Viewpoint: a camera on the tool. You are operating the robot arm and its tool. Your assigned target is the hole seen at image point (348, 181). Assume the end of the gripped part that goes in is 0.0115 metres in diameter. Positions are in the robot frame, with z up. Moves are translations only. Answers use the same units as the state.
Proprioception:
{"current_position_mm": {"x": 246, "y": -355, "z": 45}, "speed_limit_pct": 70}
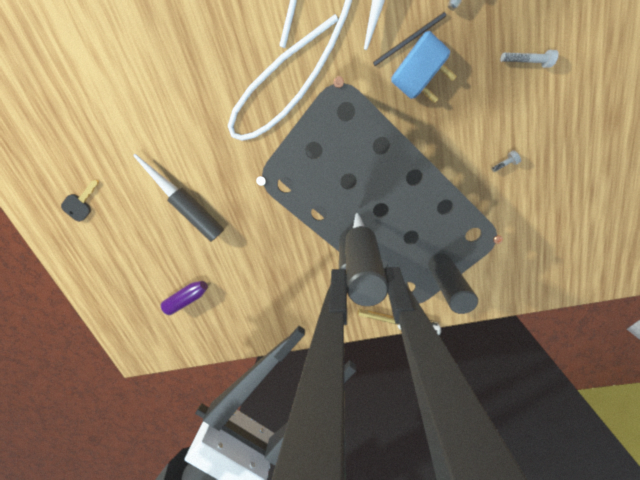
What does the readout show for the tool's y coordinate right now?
-355

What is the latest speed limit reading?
70%

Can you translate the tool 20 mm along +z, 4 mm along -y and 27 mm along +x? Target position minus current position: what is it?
{"x": 27, "y": -4, "z": 20}
